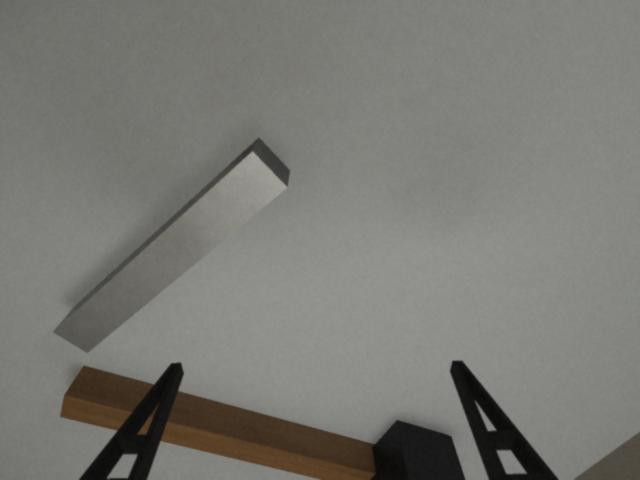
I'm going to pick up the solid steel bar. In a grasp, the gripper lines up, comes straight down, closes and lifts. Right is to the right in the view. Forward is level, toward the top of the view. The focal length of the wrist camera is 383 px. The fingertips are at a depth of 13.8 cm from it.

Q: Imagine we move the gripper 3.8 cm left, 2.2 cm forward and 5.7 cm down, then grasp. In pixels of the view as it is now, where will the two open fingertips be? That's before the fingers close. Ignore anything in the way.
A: [127, 235] and [338, 234]

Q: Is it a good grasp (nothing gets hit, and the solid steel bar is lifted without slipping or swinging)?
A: No

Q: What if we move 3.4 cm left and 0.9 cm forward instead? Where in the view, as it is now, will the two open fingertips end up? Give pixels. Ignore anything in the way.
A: [81, 352] and [359, 349]

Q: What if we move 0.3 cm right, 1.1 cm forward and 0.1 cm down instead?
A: [184, 343] and [463, 341]

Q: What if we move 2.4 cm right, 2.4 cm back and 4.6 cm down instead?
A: [267, 327] and [461, 325]

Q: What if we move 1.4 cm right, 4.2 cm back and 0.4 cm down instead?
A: [236, 427] and [463, 425]

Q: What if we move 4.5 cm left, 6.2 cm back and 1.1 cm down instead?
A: [116, 442] and [324, 440]

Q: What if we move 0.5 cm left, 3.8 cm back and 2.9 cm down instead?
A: [205, 375] and [408, 374]
